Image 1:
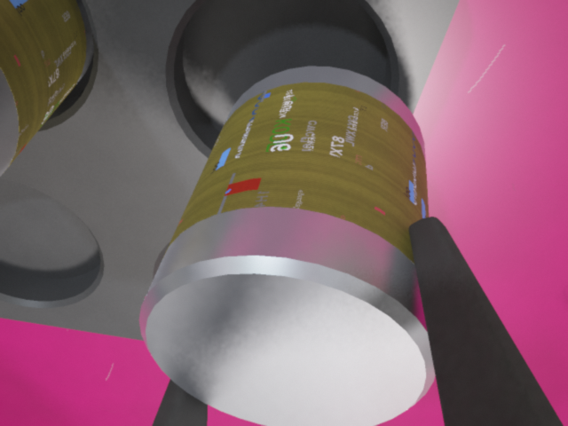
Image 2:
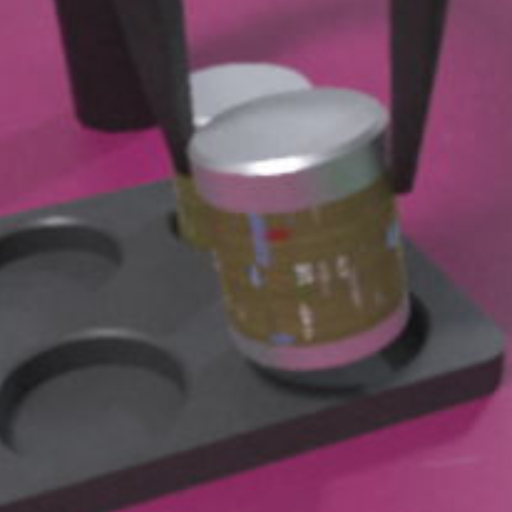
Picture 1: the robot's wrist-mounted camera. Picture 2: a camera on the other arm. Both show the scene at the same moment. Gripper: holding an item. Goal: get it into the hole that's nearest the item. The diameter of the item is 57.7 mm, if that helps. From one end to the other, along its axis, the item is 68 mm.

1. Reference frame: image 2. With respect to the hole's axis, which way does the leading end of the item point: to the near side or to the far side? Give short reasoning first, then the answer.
If it were straight, the item would be seen about 54° from end-on
It's seen about 58° from end-on
Its tail end leans 58 - 54 = 4° to the far side, so its leading end points to the near side
=> Near side

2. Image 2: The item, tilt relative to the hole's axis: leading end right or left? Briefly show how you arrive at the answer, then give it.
Leading end at [320, 321]
50 mm back along its center line: [295, 181]
If it were straight, that would be at [316, 184]
The difference has a component of 21.2 px left
At about 3.42 px/mm, that's 21.2 / 3.42 = 6.2 mm
Its tail end leans asin(6.2 / 50) = 7° that way, so its leading end points right
=> Right

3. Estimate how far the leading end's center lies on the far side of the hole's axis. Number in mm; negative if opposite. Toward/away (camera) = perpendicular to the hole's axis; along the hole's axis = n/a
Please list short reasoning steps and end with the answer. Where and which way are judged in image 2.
Image 2: leading end at [320, 321], hole at [332, 323]
Image 1: leading end at [321, 156], hole at [281, 91]
Let g be the gap along the axis, d the offset away from image 2's camera, and s the offset to the right in image 2
s ≈ -4.1 mm
In image 2 it looks 0.5 mm out along the axis: 0.8 g + 0.59 d = 0.5
In image 1 it looks 13.4 mm across the axis (right is positive): -0.88 d + 0.48 s = 13.4
Solving: g = 13.5 mm, d = -17.5 mm
=> -17.5
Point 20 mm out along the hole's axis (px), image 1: [277, 125]
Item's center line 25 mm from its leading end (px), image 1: [310, 214]
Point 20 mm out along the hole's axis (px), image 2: [331, 275]
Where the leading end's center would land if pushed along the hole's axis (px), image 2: [320, 354]
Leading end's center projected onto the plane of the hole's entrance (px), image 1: [320, 132]

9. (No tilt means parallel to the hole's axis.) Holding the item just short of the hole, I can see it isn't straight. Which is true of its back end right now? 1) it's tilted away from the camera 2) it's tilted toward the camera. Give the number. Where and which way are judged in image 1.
1
